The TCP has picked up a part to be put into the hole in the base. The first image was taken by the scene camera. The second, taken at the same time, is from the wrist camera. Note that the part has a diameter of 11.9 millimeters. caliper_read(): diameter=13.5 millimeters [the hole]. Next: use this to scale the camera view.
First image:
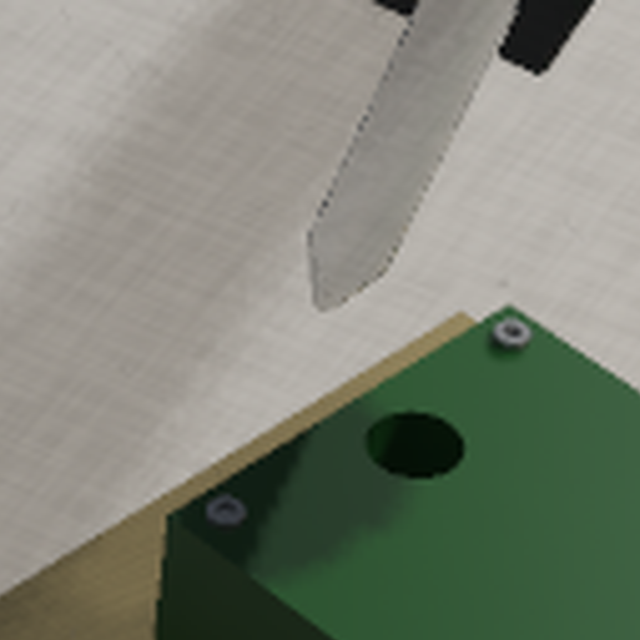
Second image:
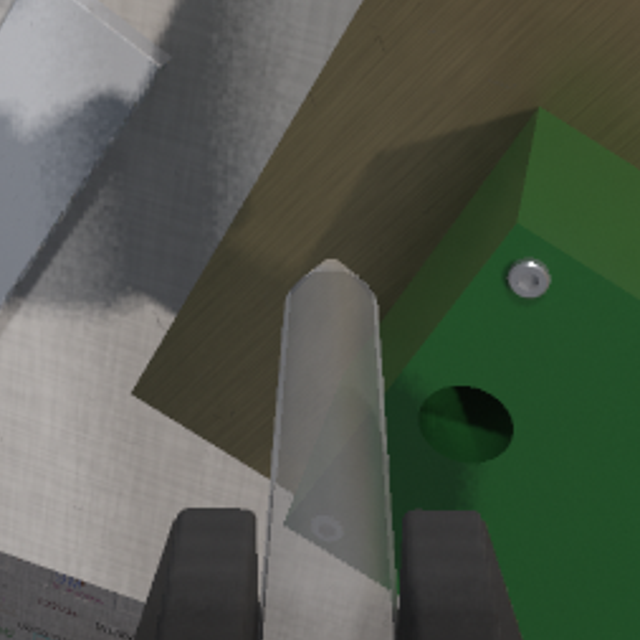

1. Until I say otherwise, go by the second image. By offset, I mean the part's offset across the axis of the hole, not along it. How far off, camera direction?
18.0 mm too close to the camera.
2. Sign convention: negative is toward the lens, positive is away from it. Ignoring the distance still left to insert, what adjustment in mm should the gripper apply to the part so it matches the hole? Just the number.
18.0
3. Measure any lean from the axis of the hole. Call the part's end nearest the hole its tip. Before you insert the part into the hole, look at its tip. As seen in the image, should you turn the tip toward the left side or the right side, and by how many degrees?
The right side, 13 degrees
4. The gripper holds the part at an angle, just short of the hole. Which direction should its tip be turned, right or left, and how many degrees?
Right, 13 degrees
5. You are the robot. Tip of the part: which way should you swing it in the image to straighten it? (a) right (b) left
a
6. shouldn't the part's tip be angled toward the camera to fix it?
yes
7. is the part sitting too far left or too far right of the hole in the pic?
too far left
